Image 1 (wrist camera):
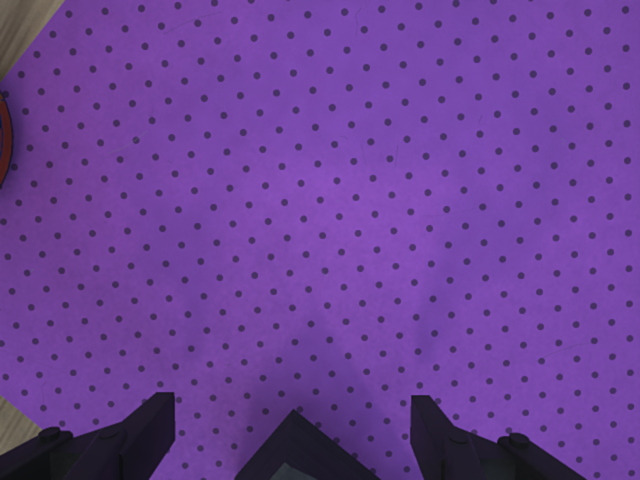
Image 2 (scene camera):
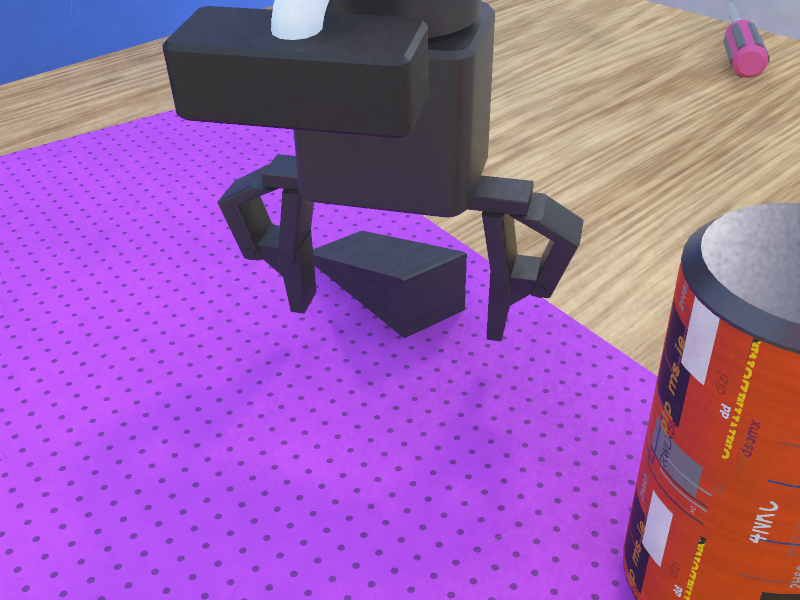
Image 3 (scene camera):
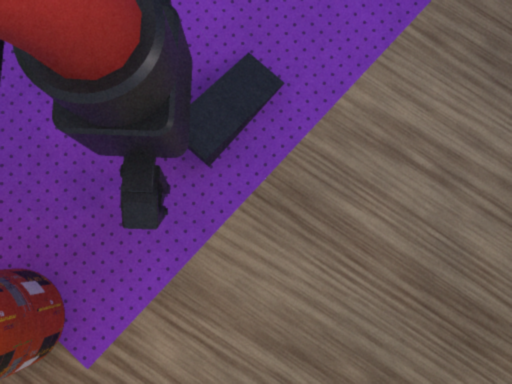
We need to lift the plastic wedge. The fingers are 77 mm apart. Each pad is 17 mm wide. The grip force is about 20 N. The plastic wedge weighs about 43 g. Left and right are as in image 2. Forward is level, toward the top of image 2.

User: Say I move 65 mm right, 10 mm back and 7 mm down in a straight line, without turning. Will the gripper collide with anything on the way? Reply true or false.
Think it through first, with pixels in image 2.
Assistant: Path of the gripper's tip: (398, 314) to (555, 340)
Height above the table: 17 mm to 10 mm
After 34 mm, a finger hits the plastic wedge at (393, 304).
Answer: true
